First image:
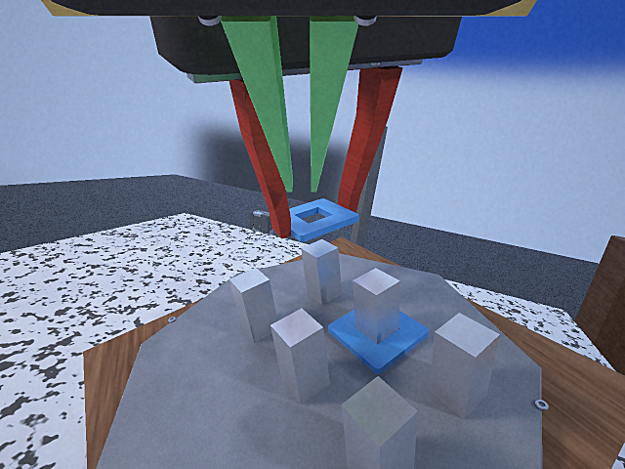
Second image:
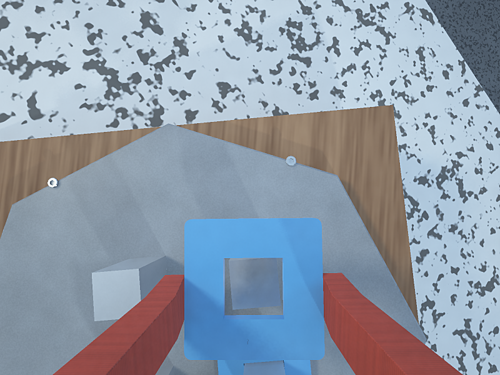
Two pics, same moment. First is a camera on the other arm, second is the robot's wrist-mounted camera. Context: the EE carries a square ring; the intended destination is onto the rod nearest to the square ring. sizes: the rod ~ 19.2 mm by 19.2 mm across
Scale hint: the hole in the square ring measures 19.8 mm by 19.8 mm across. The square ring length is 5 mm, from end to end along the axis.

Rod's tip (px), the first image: x=319, y=248
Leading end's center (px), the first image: x=314, y=220
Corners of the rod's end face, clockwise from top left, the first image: x=301, y=248, x=322, y=239, x=338, y=247, x=316, y=257
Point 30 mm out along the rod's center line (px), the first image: x=315, y=209
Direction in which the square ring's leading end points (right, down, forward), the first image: [0.11, 0.89, 0.44]
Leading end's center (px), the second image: x=253, y=285
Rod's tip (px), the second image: x=254, y=283
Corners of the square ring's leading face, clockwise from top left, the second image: x=187, y=219, x=319, y=217, x=322, y=354, x=187, y=354
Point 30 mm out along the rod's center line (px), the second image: x=253, y=303
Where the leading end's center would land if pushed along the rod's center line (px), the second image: x=254, y=274
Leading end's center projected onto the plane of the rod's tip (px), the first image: x=316, y=246
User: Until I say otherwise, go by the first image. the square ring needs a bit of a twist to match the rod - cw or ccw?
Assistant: ccw
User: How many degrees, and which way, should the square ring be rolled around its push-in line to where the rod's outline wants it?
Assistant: 4° counterclockwise.
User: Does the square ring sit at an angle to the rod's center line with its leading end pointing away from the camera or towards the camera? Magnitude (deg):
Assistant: 0°
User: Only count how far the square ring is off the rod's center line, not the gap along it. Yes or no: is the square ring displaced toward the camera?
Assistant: No
